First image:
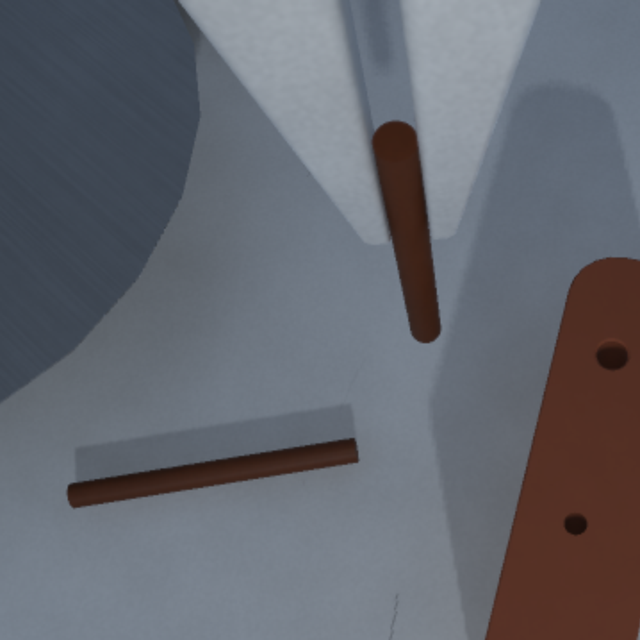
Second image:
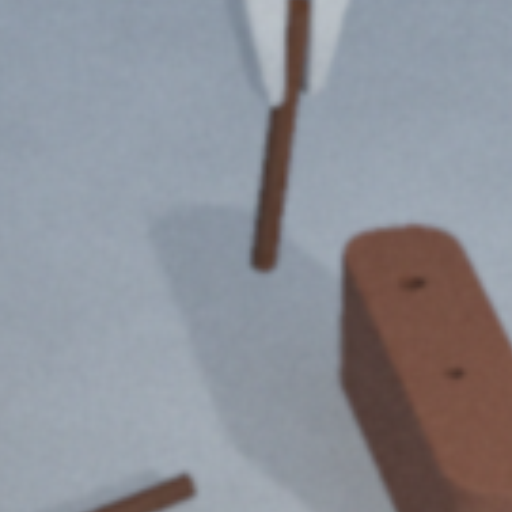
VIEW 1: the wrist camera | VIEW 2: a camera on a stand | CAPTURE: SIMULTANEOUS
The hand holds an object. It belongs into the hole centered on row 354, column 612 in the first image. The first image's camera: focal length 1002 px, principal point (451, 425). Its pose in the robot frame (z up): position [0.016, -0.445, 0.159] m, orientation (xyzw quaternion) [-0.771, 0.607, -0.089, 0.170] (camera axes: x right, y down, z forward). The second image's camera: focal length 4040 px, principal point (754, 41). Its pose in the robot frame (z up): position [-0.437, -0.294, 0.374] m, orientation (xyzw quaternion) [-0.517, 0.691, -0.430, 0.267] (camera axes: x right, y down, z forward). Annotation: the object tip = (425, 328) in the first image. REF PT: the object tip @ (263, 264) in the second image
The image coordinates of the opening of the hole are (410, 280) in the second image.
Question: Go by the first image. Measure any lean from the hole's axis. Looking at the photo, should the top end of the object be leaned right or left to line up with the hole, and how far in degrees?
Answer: Left, 2.2°

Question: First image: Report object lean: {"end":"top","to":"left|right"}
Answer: {"end":"top","to":"right"}
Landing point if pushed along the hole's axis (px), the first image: (432, 363)
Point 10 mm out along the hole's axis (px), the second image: (412, 227)

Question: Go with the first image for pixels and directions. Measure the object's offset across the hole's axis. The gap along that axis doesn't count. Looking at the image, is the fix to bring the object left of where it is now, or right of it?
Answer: The fix is to bring it right.
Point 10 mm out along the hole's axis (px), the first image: (618, 322)

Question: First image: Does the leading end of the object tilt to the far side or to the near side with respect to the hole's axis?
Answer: Far side
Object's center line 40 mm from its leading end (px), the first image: (402, 187)
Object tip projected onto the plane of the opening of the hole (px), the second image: (261, 324)
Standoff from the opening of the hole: 11 mm
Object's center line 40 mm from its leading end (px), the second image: (291, 51)

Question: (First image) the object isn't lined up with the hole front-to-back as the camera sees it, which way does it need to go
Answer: back, away from the camera

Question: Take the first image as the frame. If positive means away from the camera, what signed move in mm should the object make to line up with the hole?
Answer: +1 mm
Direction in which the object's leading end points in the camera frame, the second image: [-0.17, 0.82, 0.55]
